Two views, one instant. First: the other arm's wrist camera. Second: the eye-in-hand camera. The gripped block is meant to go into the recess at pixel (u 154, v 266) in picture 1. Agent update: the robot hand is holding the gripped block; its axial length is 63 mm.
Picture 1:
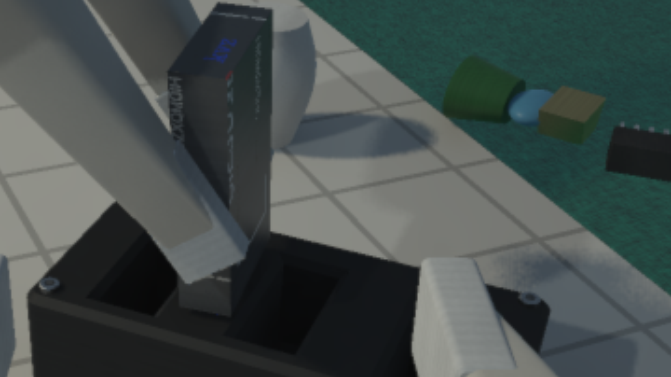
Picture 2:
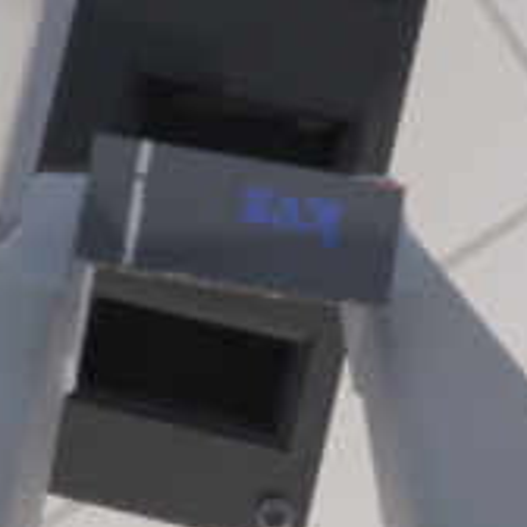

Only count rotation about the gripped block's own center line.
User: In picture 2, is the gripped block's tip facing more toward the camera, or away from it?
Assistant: Away
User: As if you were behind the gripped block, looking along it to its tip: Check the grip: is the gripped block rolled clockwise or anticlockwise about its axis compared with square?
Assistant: Clockwise
